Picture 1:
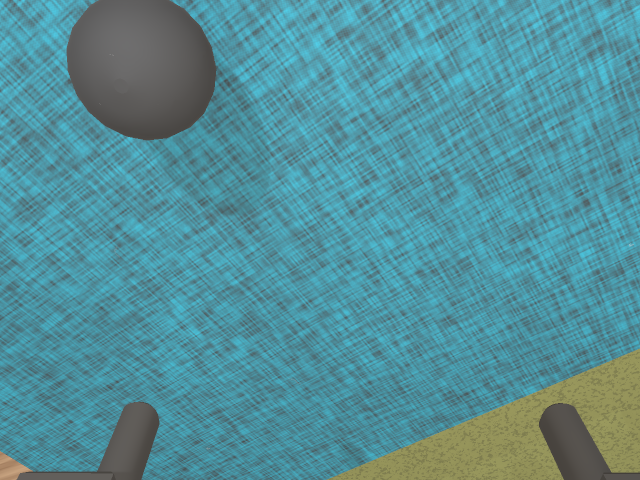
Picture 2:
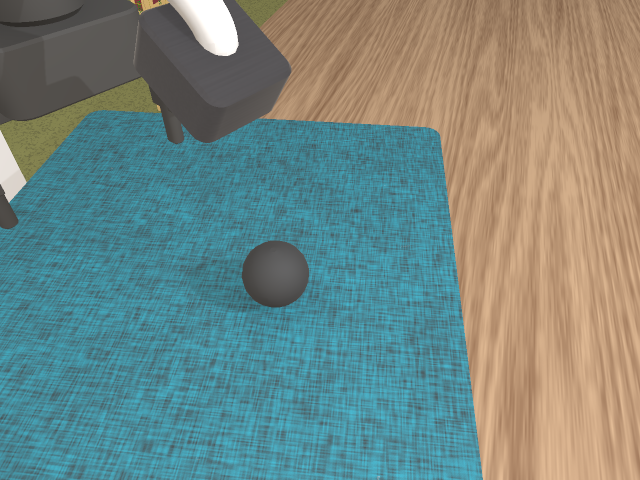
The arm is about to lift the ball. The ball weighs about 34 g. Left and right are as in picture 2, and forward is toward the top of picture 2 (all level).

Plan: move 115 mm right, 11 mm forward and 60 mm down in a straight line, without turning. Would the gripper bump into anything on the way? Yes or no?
No
